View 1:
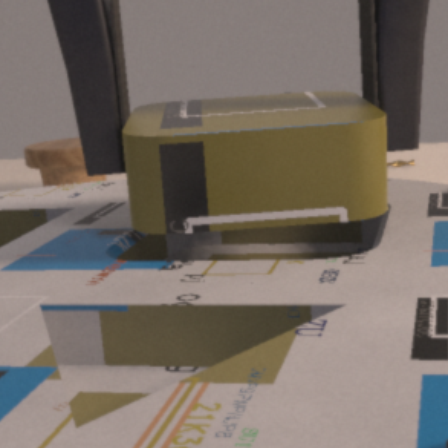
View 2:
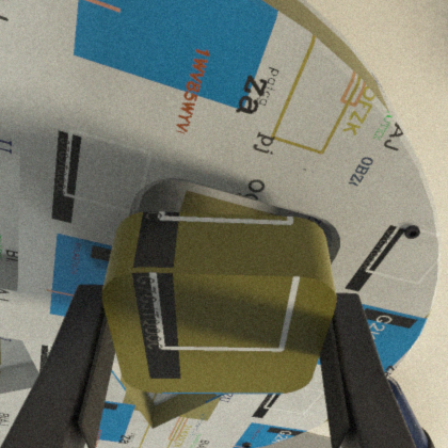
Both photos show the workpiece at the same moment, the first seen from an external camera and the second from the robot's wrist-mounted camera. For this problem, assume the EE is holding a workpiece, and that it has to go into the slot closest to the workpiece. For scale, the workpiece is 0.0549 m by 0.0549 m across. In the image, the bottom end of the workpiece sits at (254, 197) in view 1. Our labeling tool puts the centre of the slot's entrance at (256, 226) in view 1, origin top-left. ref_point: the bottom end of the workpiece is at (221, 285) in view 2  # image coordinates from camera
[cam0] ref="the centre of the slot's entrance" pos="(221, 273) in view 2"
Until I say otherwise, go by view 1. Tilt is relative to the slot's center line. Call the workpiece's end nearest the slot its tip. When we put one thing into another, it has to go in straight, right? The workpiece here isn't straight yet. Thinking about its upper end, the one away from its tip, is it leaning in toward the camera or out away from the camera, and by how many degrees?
In toward the camera, 2.4 degrees.
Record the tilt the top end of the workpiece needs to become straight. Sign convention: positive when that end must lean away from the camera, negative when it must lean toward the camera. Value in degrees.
2.4°
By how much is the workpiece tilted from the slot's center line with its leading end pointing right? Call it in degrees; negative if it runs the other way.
-0.7
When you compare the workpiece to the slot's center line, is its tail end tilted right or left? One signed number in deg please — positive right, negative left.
0.7
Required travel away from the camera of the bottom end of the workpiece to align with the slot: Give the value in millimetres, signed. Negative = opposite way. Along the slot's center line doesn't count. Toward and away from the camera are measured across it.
-2.0
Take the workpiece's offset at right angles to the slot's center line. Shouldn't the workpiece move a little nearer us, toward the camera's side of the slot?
Yes
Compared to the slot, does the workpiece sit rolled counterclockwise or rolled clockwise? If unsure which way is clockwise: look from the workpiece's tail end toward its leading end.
counterclockwise
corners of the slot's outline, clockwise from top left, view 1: (100, 259), (177, 204), (385, 198), (366, 256)
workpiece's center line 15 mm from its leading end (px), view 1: (250, 132)
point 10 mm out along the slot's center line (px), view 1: (253, 183)
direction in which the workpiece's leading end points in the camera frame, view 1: [0.06, 0.96, 0.26]
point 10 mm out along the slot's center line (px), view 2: (220, 298)
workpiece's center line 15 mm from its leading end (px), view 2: (220, 328)
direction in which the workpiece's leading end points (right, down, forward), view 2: [-0.03, -0.75, 0.66]
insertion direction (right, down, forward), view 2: [-0.03, -0.72, 0.69]
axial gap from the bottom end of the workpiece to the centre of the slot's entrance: 6.6 mm
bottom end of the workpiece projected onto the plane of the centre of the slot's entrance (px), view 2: (221, 269)
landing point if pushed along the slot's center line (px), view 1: (256, 224)
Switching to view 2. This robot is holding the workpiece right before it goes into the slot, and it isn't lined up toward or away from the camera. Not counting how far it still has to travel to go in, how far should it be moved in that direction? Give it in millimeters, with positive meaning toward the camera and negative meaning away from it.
-2.0 mm
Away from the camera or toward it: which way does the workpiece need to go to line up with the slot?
away
